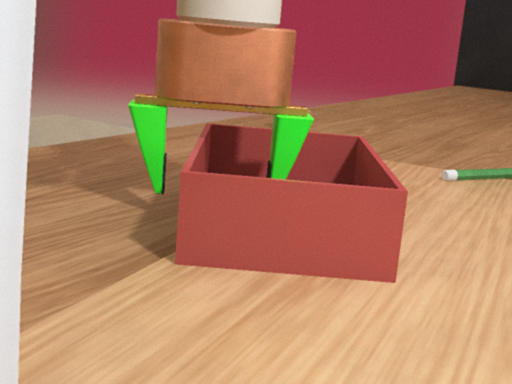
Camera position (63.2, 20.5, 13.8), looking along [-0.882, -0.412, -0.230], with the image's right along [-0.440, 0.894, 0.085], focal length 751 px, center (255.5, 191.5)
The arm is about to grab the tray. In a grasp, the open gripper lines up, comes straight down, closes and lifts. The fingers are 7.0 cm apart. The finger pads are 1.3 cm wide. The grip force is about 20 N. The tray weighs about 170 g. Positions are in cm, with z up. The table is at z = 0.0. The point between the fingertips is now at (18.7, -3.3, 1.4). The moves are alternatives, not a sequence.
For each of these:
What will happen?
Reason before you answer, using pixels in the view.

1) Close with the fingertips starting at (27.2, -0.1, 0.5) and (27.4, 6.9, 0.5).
Open fingertips: (190, 247) and (301, 274)
Their height above the table: 0.5 cm
Way in: a finger hits the tray at (189, 168).
Answer: A finger hits the tray on the way in.

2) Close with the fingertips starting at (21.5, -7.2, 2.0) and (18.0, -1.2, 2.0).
Open fingertips: (145, 183) and (248, 190)
Their height above the table: 2.0 cm
Way in: clear.
The fingers overlap it by 3.2 cm from their tips.
Width at the pads: 0.4 cm
Once gripped, the pads press on it head-on.
Weight: about 170 g
Center of mass: (284, 201), 6.1 cm horizontally from the middle of where it's gripped
The pads can hold that.
Answer: It's held firmly, and lifts cleanly.

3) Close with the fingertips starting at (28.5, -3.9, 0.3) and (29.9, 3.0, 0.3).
Open fingertips: (122, 241) and (213, 273)
Their height above the table: 0.3 cm
Way in: clear.
The fingers overlap it by 4.9 cm from their tips.
They meet a corner or a slope.
That's too steep for friction to hold.
Answer: It slips out as the fingers close.

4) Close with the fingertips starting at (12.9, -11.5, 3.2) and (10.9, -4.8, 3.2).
Open fingertips: (162, 142) and (248, 152)
Their height above the table: 3.2 cm
Way in: a finger hits the tray at (250, 128).
Answer: A finger hits the tray on the way in.
